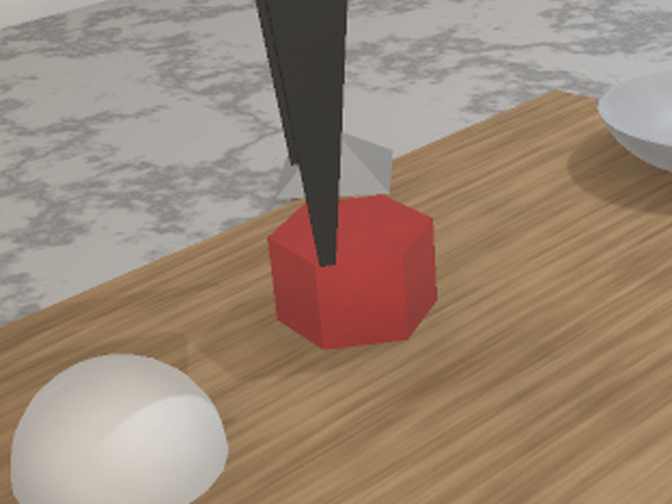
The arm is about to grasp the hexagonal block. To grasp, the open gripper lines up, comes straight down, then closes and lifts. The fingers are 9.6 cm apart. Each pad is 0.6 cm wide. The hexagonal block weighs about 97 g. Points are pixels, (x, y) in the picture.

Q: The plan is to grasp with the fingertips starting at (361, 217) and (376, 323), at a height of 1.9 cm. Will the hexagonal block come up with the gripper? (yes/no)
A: yes
